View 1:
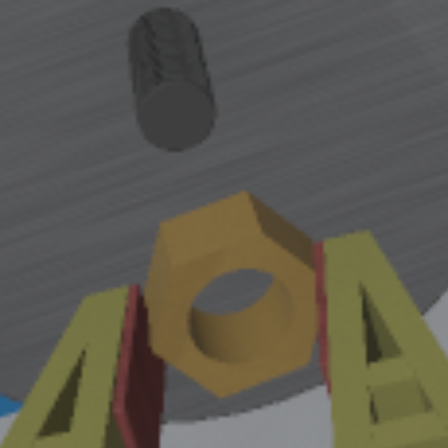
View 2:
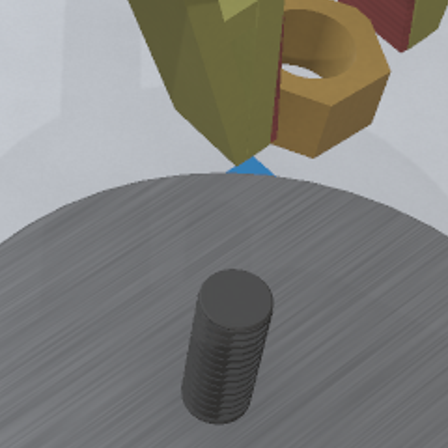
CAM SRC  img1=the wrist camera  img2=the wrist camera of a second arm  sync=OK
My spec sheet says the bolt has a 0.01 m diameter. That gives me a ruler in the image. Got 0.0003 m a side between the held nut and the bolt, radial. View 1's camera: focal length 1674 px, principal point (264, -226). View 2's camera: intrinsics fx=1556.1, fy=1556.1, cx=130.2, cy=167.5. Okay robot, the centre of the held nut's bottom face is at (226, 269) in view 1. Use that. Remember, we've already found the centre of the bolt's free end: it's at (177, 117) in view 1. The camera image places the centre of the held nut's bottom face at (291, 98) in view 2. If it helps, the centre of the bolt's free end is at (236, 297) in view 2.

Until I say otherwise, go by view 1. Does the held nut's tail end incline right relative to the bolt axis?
Yes
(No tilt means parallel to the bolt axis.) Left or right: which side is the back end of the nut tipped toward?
Right
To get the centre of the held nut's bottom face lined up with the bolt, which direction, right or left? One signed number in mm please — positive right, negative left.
-2.1
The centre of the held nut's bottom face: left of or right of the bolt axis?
Right
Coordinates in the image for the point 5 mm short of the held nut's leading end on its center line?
(235, 296)
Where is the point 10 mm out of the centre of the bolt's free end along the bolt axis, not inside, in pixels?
(184, 155)
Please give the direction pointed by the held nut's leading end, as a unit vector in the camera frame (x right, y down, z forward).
[-0.20, -0.27, 0.94]
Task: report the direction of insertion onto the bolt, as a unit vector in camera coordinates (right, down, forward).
[-0.13, -0.26, 0.96]
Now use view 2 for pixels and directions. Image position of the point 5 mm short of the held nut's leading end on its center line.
(301, 66)
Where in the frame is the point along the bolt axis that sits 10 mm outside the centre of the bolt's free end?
(246, 250)
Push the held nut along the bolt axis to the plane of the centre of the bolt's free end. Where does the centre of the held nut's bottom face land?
(248, 289)
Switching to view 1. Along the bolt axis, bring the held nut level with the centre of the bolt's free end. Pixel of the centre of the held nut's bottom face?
(193, 111)
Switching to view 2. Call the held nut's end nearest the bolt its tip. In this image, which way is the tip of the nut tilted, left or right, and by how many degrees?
Left, 3 degrees
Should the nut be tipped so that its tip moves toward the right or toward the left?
Its tip should move toward the right.
